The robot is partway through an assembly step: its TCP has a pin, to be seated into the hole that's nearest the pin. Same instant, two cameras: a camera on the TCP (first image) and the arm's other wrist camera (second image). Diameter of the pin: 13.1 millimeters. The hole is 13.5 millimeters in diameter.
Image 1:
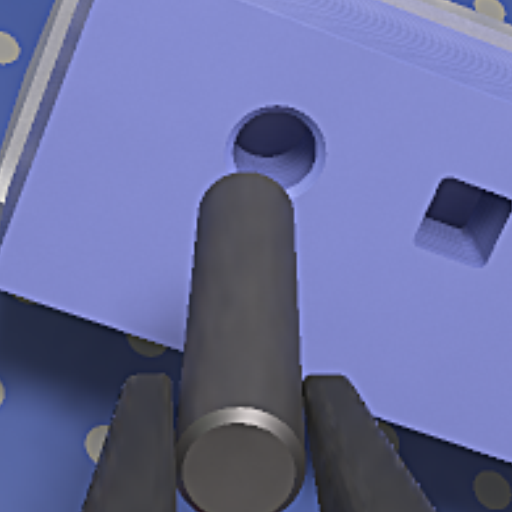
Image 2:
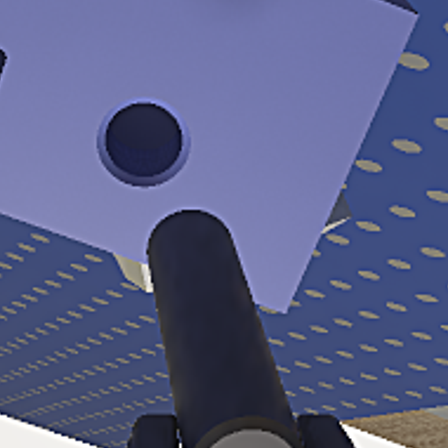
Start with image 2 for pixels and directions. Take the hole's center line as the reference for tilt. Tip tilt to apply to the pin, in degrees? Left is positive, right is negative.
-4°
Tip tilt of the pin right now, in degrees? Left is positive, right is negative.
+4°
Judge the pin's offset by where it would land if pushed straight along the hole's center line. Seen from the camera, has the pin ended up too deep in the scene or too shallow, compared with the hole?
Too deep
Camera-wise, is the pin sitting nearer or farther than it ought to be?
farther
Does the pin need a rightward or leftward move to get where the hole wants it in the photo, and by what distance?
Leftward, 6.9 mm
